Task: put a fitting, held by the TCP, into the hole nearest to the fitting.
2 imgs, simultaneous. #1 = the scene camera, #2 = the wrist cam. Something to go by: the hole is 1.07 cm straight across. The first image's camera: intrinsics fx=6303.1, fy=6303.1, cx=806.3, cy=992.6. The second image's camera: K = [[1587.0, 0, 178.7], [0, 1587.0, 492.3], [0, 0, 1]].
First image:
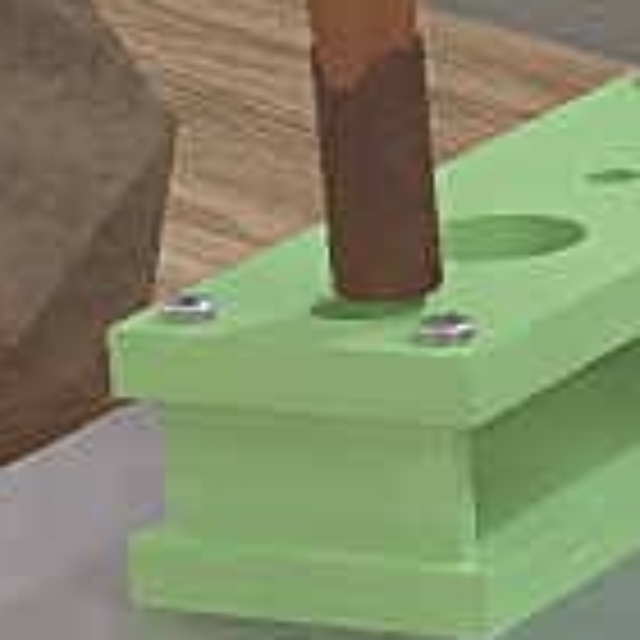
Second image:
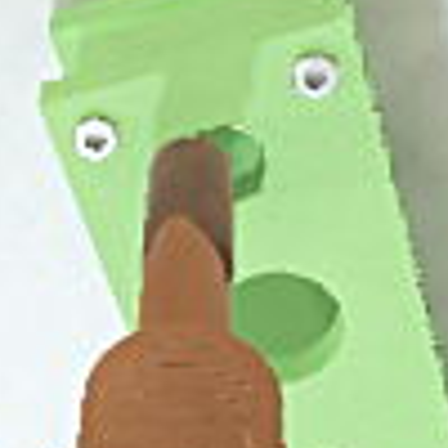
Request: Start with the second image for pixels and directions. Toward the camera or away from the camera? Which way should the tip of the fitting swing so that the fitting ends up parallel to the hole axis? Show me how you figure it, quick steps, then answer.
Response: If it were straight, the fitting would be seen about 29° from end-on
It's seen about 27° from end-on
Its back end leans 29 - 27 = 2° toward the camera, so its tip points away from the camera
So: toward
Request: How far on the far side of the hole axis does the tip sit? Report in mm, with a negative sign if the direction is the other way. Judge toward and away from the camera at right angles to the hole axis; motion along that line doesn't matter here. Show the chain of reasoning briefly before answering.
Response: The second image: tip at (191, 173), hole at (222, 169)
The first image: tip at (388, 287), hole at (366, 303)
Let g be the gap along the axis, d the offset away from the second image's camera, and s the offset to the right in the second image
s ≈ -3.9 mm
In the second image it looks 0.4 mm out along the axis: 0.49 g + 0.87 d + 0.02 s = 0.4
In the first image it looks 1.3 mm out along the axis: 0.97 g + 0.18 d + 0.18 s = 1.3
Solving: g = 2.2 mm, d = -0.7 mm
So: -0.7
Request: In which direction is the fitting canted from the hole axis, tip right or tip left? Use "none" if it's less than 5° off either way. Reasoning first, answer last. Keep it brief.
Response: Tip at (191, 173)
50 mm back along its center line: (182, 412)
If it were straight, that would be at (194, 428)
The difference has a component of 11.3 px left
At about 10.3 px/mm, that's 11.3 / 10.3 = 1.1 mm
Its back end leans asin(1.1 / 50) = 1° that way, so its tip points right
So: none
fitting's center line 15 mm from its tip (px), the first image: (374, 130)
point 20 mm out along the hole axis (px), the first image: (349, 92)
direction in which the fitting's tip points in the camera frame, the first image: [0.06, 0.91, 0.40]
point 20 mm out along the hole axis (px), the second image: (226, 256)
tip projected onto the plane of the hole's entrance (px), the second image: (191, 164)
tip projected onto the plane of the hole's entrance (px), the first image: (389, 311)
